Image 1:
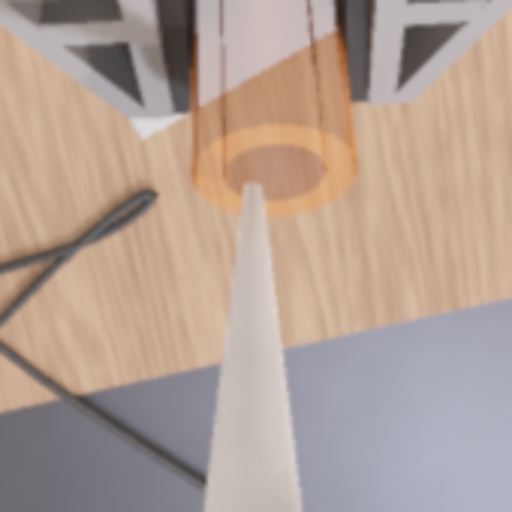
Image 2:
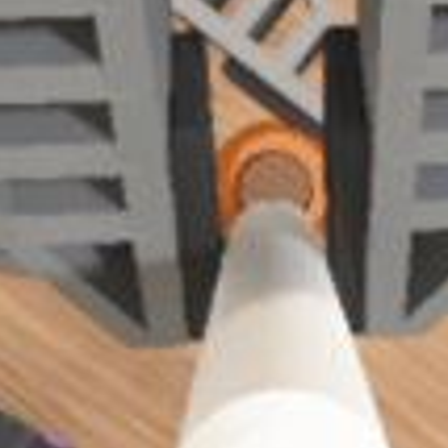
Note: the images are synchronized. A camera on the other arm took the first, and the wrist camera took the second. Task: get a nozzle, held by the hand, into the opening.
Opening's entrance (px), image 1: [274, 173]
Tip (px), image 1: [252, 186]
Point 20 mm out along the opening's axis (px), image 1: [288, 412]
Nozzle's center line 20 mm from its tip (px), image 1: [252, 430]
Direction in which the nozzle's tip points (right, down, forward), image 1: [-0.03, -0.79, 0.62]
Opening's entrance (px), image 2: [272, 190]
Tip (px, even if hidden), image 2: [271, 213]
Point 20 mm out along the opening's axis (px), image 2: [269, 193]
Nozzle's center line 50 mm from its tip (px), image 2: [274, 275]
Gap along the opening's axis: 0 mm
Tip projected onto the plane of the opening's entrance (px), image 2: [271, 213]
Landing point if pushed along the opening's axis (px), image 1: [252, 184]
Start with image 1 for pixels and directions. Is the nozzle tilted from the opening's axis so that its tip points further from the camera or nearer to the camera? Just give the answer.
Nearer
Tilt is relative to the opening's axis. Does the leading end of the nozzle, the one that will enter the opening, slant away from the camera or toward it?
toward
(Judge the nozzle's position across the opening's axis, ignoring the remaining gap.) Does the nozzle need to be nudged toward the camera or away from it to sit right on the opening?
Toward it
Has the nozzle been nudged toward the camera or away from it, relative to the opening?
Away from it
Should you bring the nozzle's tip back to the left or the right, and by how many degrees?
The left, 2°
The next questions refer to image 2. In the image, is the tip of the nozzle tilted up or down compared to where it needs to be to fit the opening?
up
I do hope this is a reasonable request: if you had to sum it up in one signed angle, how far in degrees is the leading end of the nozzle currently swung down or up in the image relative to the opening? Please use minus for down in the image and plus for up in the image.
+3°
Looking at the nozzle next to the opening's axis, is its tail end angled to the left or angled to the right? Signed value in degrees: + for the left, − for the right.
-1
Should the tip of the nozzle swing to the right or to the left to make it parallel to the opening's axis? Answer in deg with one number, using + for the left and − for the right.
-1
